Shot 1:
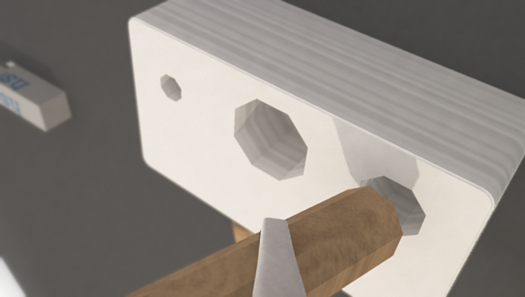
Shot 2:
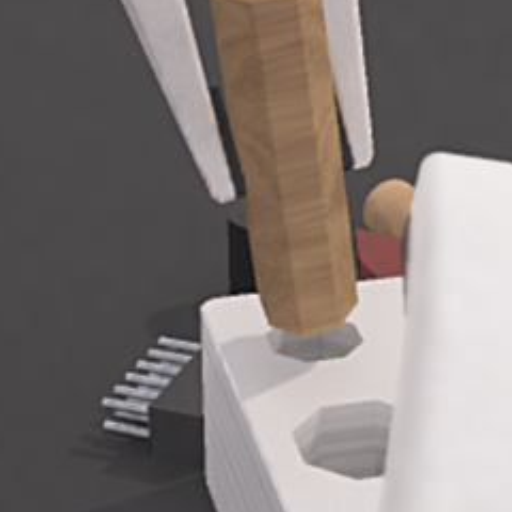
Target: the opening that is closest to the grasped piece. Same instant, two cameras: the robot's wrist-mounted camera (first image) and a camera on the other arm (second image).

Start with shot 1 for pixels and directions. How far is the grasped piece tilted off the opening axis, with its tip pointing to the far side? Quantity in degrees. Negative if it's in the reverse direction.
6

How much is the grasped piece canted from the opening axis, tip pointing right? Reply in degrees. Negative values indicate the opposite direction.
15

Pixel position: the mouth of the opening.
(389, 207)

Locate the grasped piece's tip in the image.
(371, 220)

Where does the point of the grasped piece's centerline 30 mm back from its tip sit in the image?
(268, 278)

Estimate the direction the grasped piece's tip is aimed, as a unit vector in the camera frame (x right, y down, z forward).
[0.75, -0.27, 0.61]

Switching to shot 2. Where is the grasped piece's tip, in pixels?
(309, 304)

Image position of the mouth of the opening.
(314, 337)

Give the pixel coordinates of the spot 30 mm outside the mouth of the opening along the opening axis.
(313, 177)

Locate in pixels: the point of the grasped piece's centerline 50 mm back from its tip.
(275, 65)

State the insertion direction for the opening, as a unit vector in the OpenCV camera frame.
[0.00, 0.89, 0.45]

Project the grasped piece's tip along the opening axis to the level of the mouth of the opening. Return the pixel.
(309, 341)

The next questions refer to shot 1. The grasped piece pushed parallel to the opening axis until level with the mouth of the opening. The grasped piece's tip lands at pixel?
(386, 202)

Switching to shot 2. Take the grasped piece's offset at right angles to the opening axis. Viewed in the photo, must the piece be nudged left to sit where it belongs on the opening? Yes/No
No

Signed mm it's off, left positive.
0.9 mm
